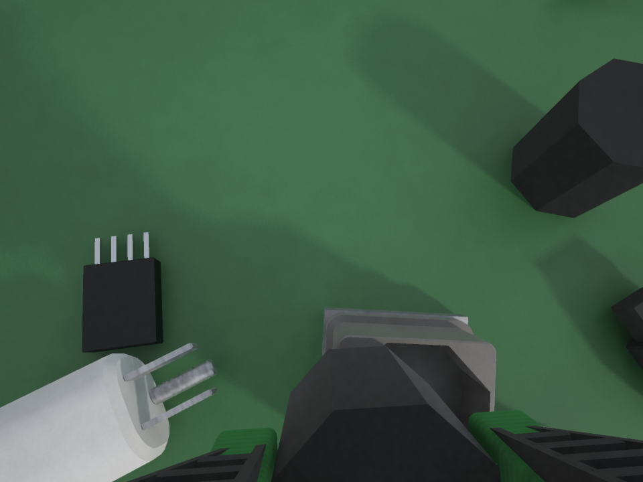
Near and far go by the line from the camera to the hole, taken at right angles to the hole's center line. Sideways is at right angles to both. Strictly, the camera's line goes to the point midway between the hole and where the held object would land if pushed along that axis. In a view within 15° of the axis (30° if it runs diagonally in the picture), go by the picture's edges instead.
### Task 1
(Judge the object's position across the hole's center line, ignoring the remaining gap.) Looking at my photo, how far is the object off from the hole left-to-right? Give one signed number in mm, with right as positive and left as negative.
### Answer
-11 mm
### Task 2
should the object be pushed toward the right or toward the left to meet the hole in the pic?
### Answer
toward the right
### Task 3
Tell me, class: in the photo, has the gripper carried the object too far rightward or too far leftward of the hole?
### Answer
It has carried it too far leftward.
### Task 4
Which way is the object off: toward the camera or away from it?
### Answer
Toward the camera, 6 mm.
